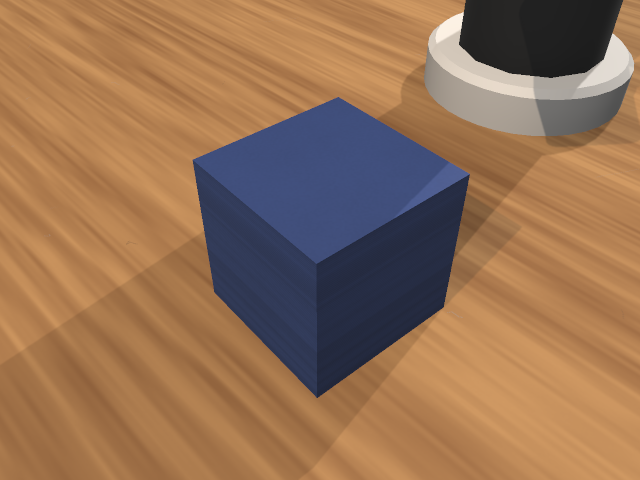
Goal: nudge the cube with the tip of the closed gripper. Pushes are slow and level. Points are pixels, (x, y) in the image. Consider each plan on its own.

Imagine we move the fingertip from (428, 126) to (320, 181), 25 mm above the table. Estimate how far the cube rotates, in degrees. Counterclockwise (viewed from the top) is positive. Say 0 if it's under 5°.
23

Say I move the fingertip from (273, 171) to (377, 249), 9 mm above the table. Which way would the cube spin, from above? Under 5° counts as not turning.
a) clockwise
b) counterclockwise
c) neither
a

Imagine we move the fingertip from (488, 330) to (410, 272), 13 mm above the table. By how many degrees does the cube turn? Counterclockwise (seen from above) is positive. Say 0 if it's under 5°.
25

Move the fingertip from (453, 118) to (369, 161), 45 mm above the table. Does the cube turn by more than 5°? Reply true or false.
false

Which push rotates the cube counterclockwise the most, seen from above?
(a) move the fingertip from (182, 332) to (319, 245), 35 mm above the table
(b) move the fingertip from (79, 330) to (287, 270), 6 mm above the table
(a)

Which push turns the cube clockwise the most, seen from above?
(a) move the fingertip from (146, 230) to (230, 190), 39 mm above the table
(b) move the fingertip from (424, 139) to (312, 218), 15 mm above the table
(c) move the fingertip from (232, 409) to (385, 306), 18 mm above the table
(a)
